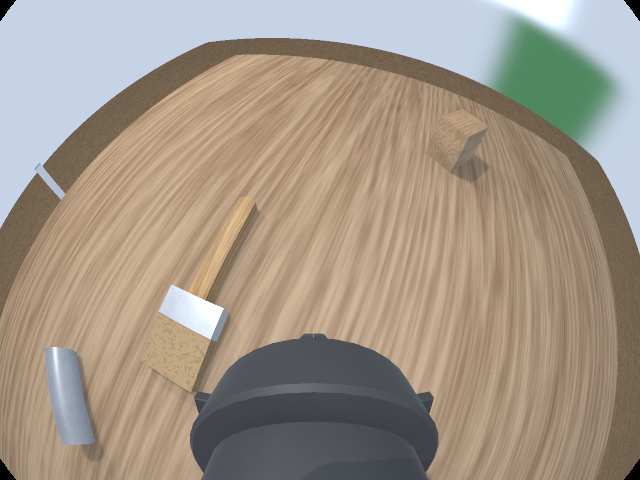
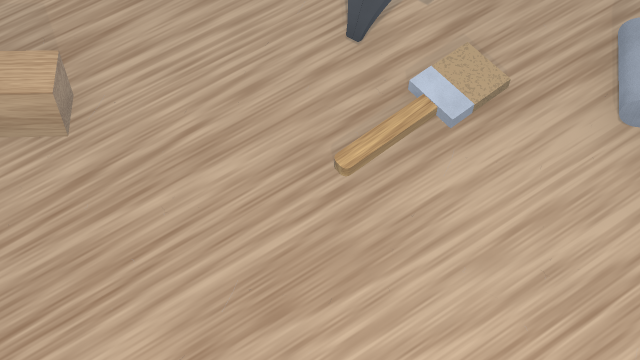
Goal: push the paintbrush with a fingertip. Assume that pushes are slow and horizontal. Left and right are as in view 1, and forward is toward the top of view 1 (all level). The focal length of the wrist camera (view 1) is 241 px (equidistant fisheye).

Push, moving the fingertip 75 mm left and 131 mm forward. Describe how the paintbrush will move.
It slides, and turns counterclockwise by about 10° (seen from above).

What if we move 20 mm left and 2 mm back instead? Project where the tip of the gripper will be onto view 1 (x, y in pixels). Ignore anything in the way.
[285, 338]

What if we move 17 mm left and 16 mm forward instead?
[290, 315]
